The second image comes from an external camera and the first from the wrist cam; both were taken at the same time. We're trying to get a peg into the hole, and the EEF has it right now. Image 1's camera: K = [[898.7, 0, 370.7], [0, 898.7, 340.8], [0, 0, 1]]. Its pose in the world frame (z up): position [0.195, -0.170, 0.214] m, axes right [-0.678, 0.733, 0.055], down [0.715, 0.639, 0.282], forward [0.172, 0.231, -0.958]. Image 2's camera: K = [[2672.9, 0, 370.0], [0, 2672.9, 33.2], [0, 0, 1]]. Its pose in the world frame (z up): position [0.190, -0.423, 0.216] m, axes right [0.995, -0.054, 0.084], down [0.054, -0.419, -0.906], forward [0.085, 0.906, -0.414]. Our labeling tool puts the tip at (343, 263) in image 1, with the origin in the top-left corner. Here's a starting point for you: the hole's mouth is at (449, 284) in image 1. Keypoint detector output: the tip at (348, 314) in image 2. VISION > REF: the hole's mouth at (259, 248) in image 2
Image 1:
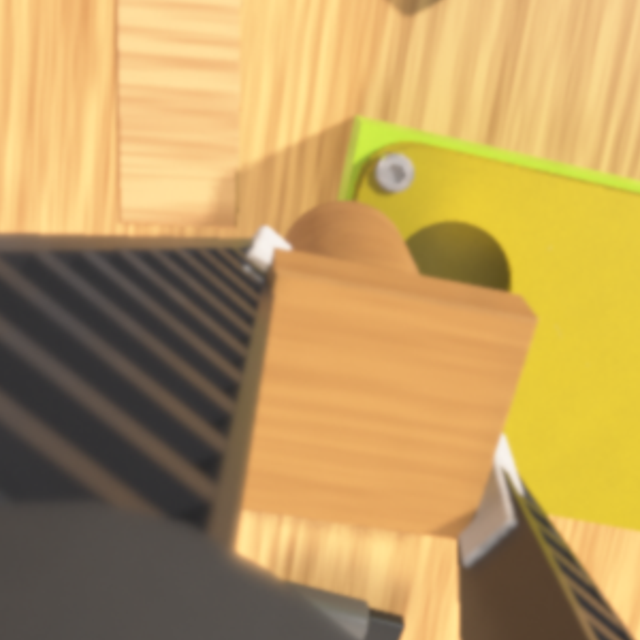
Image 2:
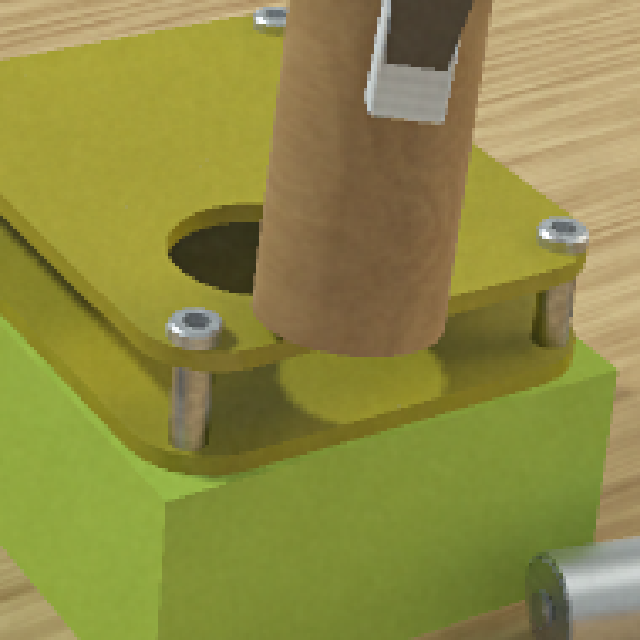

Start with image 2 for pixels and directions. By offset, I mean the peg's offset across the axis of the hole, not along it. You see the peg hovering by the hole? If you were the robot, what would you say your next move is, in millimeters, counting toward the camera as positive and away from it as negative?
-16.9 mm
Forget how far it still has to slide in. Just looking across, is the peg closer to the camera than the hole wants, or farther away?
closer
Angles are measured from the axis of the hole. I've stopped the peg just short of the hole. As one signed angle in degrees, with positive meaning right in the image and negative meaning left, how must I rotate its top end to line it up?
-2°
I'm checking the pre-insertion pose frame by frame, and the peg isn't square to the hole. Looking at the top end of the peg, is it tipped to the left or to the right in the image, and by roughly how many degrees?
To the right, about 2°
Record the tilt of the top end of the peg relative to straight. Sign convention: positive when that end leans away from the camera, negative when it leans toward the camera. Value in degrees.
6°
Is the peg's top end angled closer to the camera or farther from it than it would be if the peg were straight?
It's angled farther from the camera.
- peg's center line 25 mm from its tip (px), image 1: (354, 311)
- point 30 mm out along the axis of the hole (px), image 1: (476, 327)
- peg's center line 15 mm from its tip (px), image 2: (363, 199)
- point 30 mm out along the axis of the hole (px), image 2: (276, 33)
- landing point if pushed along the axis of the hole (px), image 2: (347, 324)
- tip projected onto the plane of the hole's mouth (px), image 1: (342, 261)
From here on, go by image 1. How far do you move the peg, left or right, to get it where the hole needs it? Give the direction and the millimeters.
19.9 mm right
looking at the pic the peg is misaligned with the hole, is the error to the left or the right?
to the left
